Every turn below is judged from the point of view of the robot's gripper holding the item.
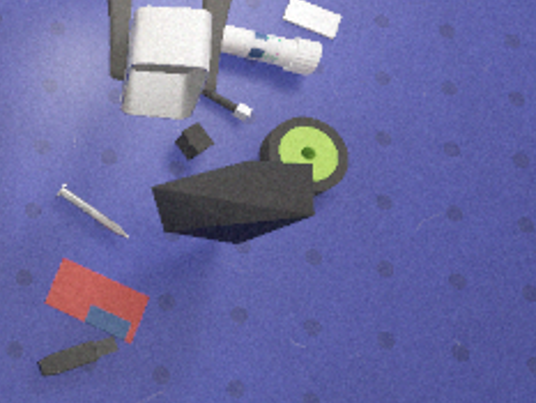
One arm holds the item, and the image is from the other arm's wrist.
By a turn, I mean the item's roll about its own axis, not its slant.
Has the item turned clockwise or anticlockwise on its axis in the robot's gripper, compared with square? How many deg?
9.6° clockwise
